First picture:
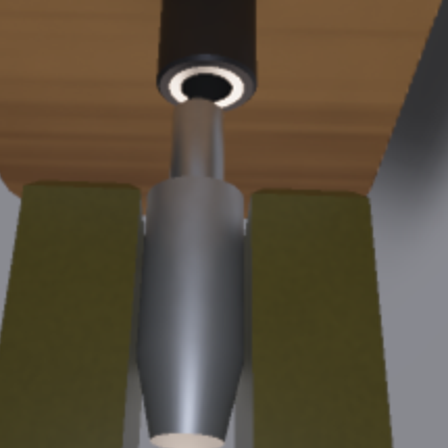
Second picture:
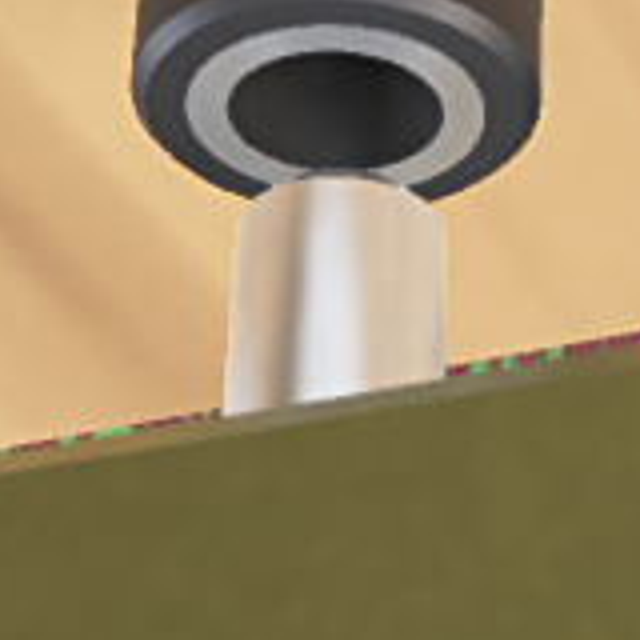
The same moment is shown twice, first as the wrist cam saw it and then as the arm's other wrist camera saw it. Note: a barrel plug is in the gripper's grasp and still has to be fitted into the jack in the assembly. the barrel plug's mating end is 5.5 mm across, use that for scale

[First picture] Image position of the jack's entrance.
(206, 88)
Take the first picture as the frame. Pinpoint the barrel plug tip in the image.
(198, 107)
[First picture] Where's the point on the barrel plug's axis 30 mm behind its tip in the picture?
(188, 395)
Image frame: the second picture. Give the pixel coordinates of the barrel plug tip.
(343, 207)
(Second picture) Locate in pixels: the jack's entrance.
(335, 111)
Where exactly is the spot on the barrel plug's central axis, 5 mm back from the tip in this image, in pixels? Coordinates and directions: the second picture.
(334, 374)
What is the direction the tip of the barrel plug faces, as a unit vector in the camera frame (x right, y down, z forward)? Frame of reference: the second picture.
[0.05, -0.84, 0.54]
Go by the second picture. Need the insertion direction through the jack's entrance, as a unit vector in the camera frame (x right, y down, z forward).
[0.04, -0.84, 0.54]
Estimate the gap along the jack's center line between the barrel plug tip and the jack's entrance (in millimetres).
2.5 mm
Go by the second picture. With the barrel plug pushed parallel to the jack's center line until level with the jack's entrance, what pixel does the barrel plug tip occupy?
(347, 127)
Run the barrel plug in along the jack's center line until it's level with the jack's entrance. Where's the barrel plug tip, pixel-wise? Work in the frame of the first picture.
(199, 87)
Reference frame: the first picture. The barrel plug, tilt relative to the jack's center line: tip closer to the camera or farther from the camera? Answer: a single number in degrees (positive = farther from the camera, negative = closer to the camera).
+1
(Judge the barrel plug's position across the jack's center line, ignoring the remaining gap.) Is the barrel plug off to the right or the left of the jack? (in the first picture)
It's off to the left.
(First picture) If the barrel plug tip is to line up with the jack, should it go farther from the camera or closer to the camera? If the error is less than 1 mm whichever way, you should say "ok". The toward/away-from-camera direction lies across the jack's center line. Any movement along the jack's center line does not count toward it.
ok
